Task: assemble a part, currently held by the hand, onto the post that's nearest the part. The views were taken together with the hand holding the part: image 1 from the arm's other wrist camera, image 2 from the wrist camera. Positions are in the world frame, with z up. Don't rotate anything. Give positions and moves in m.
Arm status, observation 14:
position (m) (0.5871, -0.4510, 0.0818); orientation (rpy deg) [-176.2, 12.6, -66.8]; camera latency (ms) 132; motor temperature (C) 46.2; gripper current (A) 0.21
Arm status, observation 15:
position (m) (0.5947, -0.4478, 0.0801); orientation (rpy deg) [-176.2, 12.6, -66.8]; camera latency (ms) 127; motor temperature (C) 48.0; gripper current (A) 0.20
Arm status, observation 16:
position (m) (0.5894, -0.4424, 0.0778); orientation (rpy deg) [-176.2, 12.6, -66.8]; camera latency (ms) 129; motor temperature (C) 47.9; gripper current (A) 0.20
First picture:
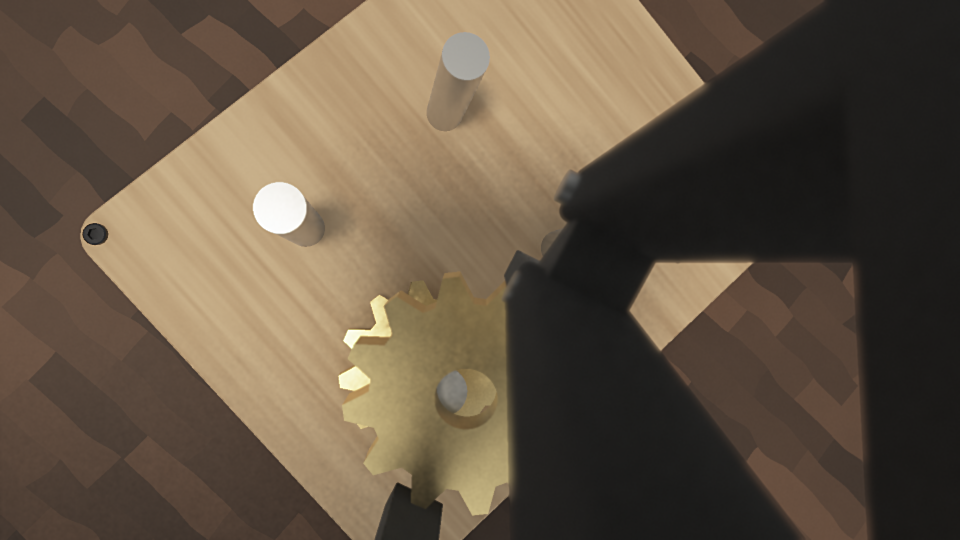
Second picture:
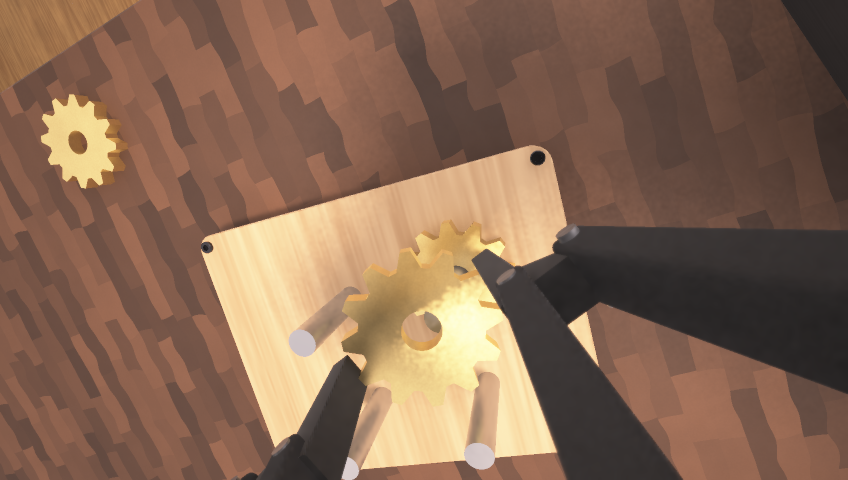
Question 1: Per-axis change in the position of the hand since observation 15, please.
(-0.0053, 0.0054, -0.0023)

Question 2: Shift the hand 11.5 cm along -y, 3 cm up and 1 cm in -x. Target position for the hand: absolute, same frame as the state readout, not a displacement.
(0.5794, -0.5574, 0.1078)

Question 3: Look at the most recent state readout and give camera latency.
129 ms
